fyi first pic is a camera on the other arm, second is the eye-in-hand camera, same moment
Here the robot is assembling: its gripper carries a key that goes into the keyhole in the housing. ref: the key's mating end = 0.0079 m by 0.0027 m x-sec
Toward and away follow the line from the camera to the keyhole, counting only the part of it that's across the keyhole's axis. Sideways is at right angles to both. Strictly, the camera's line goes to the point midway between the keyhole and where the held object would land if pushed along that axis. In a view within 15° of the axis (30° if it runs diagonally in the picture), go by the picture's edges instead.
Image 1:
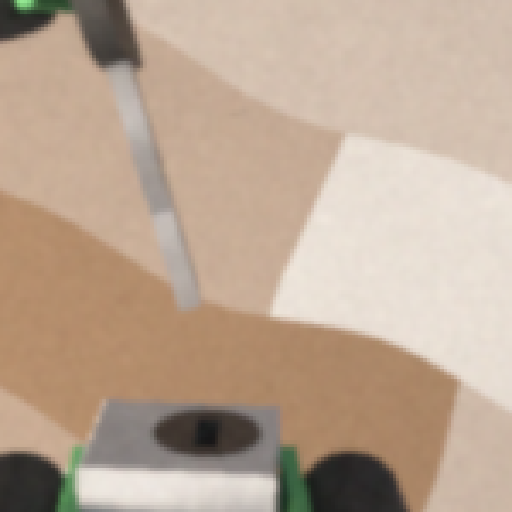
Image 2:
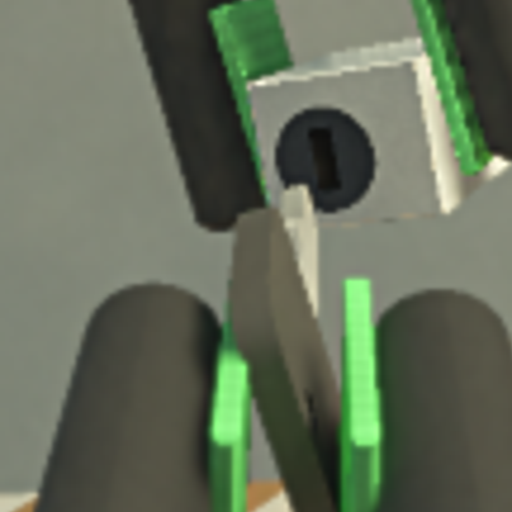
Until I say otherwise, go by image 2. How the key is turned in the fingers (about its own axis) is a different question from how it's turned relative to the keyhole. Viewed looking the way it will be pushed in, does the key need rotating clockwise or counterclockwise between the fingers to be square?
clockwise
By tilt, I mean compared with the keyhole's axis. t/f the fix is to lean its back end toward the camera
false
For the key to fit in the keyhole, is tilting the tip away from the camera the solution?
No
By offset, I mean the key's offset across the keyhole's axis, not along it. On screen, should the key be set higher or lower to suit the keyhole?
higher
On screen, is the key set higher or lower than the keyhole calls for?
lower
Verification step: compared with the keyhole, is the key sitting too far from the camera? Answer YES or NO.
NO
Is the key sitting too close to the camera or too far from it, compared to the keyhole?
Too close
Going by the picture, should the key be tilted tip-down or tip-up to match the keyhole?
tip-down
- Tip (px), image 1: [191, 307]
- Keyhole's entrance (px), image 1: [207, 432]
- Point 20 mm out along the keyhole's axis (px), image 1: [207, 282]
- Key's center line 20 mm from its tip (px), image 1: [145, 151]
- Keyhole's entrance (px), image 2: [324, 159]
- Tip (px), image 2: [297, 195]
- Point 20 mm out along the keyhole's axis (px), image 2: [266, 190]
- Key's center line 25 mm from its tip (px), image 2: [295, 286]
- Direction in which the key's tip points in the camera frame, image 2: [0.02, -0.28, 0.96]
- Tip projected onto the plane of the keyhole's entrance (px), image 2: [342, 170]
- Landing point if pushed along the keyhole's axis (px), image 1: [191, 425]
